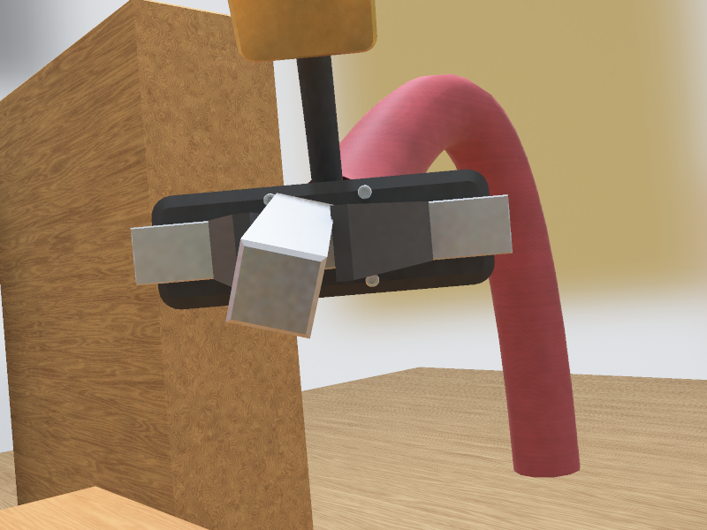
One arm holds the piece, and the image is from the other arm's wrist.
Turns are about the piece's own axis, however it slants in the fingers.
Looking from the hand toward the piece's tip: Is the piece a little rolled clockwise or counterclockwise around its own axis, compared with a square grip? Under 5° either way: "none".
counterclockwise

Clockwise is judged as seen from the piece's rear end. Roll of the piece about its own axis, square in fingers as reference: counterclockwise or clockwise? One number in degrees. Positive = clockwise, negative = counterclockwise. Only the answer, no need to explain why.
-17

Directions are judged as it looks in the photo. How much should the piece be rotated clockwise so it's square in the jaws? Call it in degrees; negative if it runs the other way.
-17
